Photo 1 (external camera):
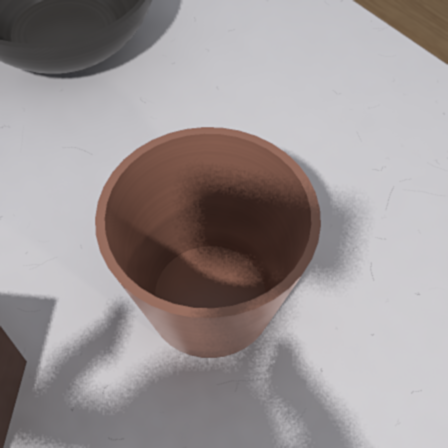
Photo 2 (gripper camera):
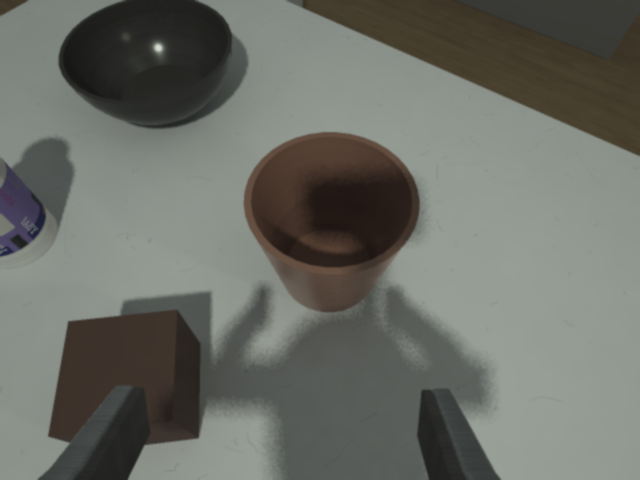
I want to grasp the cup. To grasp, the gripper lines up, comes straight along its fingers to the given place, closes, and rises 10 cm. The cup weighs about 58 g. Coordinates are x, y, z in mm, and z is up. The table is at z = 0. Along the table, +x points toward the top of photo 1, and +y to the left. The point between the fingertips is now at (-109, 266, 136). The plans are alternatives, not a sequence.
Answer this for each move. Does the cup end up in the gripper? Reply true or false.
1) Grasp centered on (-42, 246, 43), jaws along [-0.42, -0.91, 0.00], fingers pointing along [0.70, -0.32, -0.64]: false
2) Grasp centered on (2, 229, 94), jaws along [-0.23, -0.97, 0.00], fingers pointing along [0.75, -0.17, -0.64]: false
